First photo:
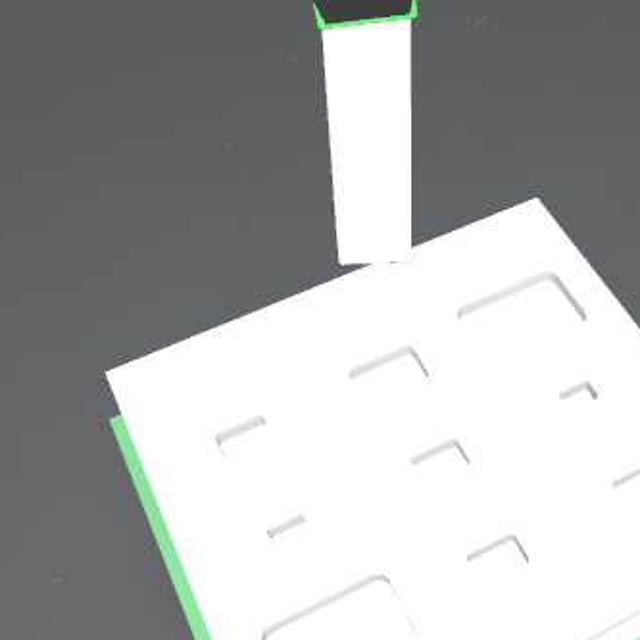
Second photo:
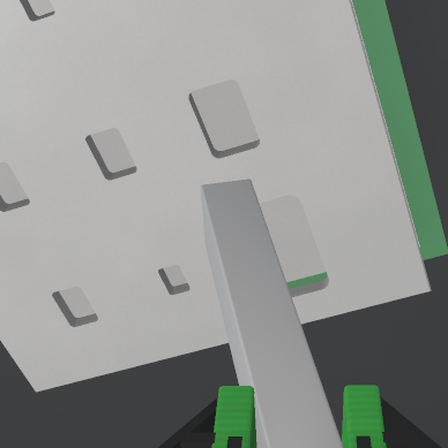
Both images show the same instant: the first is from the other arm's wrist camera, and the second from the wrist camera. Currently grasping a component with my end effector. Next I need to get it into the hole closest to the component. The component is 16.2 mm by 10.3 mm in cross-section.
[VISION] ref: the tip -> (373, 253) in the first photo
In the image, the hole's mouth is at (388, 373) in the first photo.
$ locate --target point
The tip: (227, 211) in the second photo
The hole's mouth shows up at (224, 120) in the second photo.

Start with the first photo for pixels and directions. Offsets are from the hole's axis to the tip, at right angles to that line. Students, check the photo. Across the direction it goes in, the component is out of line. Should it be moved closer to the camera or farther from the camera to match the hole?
Closer
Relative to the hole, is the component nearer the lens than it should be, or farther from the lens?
Farther
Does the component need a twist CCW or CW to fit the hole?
It needs a 17.7° twist CCW.
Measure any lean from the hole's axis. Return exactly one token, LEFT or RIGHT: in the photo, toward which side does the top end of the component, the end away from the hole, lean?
RIGHT
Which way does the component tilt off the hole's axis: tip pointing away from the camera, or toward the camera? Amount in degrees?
toward, 13.5°
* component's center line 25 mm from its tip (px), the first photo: (370, 151)
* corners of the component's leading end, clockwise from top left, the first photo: (339, 244), (403, 241), (408, 263), (342, 265)
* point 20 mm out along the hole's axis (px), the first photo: (378, 327)
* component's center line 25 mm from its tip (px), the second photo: (250, 291)
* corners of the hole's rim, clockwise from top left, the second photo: (186, 93), (236, 77), (261, 146), (214, 160)
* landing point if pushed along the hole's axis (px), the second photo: (239, 129)
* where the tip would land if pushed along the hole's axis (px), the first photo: (396, 361)
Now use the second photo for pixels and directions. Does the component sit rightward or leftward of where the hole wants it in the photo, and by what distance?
Rightward, 4.1 mm
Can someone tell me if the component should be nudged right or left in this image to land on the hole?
It should be nudged left.
